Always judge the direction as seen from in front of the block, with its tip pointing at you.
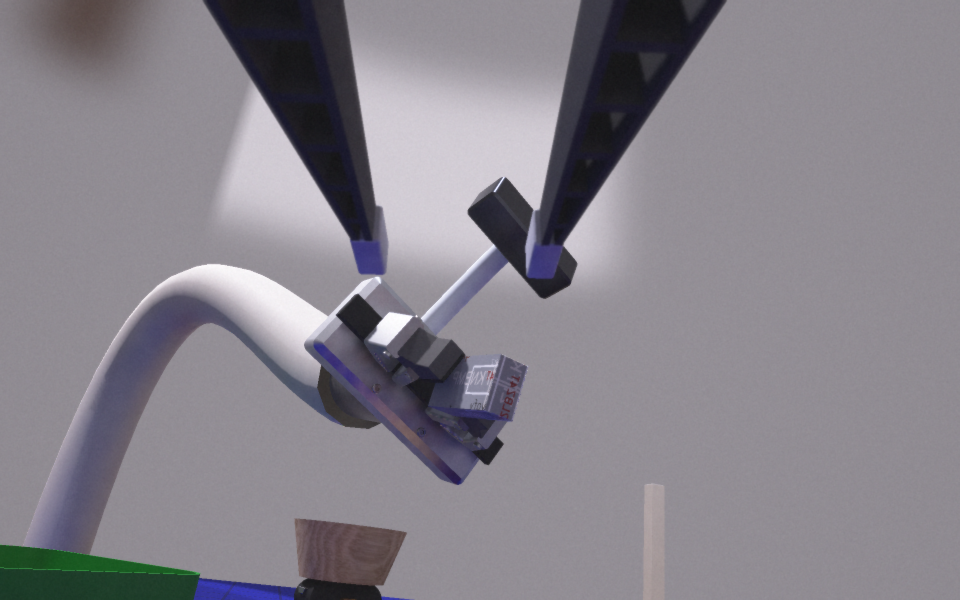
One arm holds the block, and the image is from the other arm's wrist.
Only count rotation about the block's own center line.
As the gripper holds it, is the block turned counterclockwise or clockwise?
counterclockwise
